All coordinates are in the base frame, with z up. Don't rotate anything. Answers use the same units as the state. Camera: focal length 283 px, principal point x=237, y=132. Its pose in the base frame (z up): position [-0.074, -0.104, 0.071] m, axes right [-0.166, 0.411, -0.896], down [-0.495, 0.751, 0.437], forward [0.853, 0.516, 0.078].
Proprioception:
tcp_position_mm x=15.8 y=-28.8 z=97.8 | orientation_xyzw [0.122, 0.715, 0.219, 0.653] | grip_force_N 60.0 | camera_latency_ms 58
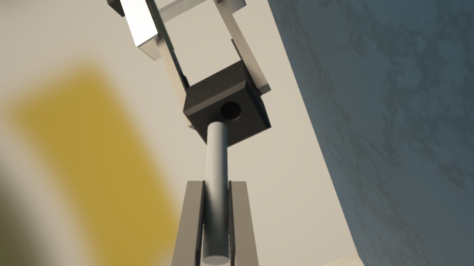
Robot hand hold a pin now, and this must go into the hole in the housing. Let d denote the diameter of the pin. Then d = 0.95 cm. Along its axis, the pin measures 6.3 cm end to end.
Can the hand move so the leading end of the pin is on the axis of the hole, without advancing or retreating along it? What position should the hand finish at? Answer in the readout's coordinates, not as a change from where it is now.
x=14.8 y=-32.5 z=88.4

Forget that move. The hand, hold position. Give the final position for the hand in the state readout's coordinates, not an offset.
x=15.8 y=-28.8 z=97.8
